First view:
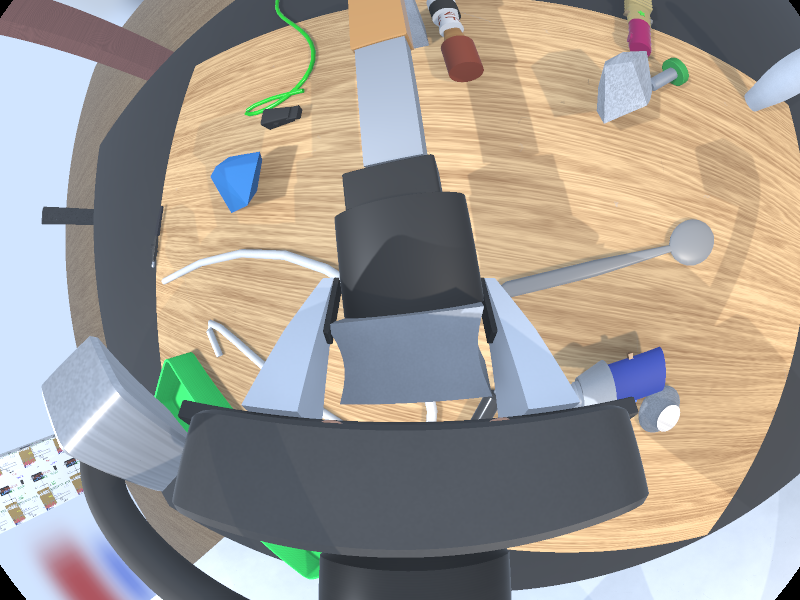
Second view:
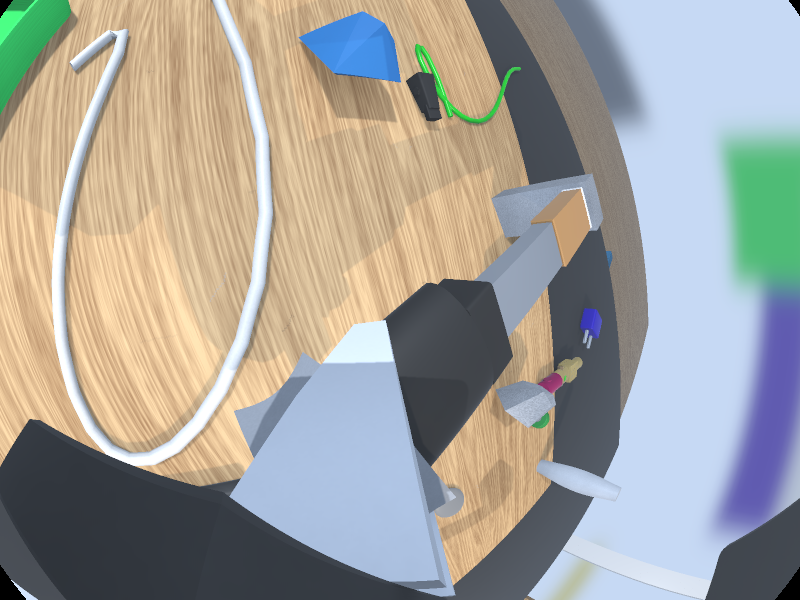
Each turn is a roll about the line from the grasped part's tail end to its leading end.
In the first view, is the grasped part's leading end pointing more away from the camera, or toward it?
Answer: away
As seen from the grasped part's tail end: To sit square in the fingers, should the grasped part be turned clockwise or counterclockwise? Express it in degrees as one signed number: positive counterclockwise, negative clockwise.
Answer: -12
